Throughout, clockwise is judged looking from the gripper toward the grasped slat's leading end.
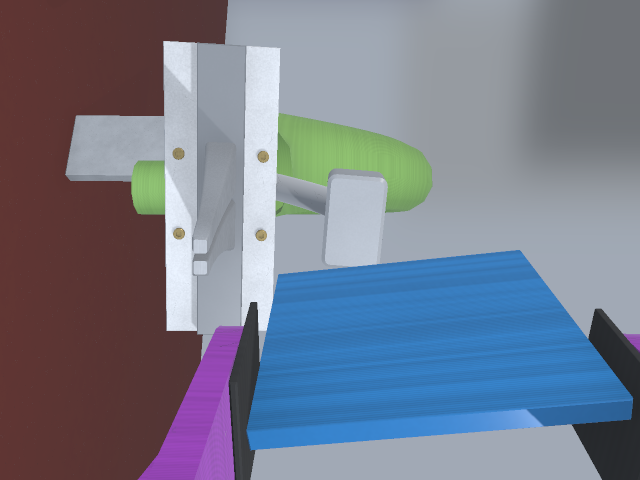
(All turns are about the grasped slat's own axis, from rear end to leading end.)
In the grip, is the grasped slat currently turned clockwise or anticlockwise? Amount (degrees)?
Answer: 7 deg anticlockwise
